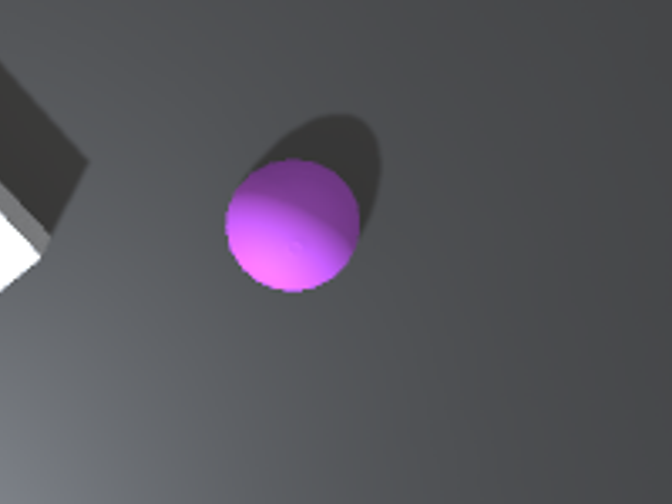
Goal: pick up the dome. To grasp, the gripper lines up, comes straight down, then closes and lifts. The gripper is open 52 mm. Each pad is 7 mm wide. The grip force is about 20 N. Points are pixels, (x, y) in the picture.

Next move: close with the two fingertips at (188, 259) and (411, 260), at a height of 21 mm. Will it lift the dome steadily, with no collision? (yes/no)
no
